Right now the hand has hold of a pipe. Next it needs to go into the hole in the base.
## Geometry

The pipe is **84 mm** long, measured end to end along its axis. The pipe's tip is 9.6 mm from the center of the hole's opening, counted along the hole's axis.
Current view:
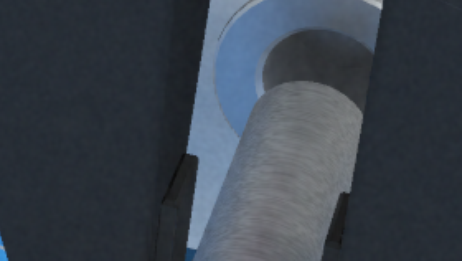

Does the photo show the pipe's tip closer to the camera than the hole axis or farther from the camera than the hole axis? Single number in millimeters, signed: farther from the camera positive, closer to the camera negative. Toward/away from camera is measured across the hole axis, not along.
0.2

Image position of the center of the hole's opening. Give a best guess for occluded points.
(323, 87)

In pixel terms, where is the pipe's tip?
(308, 134)

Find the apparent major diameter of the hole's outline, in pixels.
128 px

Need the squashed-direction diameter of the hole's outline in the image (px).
106 px

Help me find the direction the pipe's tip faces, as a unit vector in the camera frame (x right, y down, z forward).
[0.36, -0.41, 0.84]

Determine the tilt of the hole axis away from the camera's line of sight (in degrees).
31°

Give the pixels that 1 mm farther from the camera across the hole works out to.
7.8

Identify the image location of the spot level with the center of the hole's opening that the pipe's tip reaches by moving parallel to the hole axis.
(324, 89)
